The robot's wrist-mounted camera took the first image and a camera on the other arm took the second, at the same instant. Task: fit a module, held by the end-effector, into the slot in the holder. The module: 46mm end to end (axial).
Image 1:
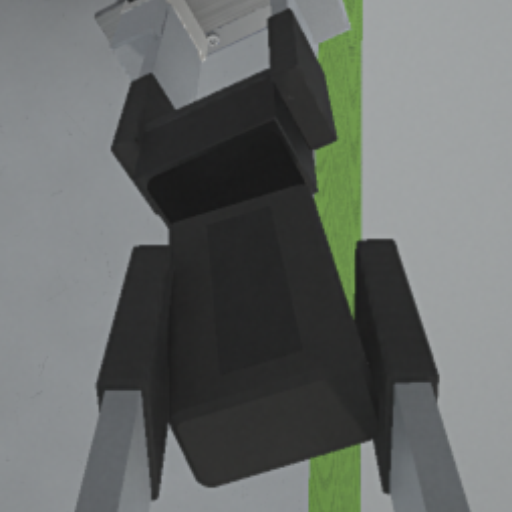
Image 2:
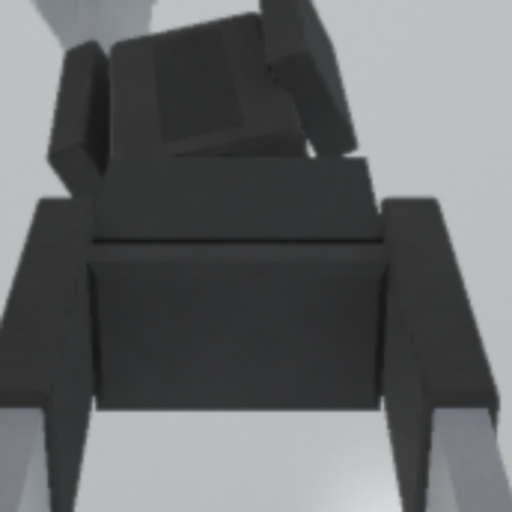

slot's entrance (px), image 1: (226, 186)
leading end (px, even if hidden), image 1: (247, 233)
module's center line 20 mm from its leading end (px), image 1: (259, 303)
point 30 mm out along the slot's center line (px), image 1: (221, 288)
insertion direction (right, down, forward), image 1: [-0.01, -0.46, 0.89]
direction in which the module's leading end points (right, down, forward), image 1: [-0.11, -0.41, 0.90]
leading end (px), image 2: (217, 199)
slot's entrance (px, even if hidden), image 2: (238, 223)
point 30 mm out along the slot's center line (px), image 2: (238, 115)
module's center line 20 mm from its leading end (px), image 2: (205, 132)
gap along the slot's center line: 12.4 mm
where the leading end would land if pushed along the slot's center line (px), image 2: (215, 250)
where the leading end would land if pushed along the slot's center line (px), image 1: (248, 195)
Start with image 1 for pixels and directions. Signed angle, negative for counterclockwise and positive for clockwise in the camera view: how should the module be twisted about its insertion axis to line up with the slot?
-11°
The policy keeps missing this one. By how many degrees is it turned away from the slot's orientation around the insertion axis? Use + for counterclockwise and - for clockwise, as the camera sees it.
-11°
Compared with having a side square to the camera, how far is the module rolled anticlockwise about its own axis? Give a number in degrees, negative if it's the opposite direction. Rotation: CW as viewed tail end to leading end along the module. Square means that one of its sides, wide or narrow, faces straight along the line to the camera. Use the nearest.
8
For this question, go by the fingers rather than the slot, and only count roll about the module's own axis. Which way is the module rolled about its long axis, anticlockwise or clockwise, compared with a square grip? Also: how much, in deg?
14° anticlockwise
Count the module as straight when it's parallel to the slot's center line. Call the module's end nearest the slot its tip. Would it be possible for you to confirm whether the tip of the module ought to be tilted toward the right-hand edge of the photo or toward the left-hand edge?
It ought to be tilted toward the right-hand edge.
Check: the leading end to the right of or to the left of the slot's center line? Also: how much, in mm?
4.7 mm right
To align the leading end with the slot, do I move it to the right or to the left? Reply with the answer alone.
left
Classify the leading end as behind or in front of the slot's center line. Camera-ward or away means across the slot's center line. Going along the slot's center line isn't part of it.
behind
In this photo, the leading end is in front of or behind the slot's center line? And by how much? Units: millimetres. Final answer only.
2.3 mm behind
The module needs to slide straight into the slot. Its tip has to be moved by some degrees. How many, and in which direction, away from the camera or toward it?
3 degrees, toward the camera.
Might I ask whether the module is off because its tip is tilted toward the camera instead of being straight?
No
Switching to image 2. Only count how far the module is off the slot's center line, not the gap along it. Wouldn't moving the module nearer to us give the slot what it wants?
Yes
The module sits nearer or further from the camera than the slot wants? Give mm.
Further, 4.3 mm.
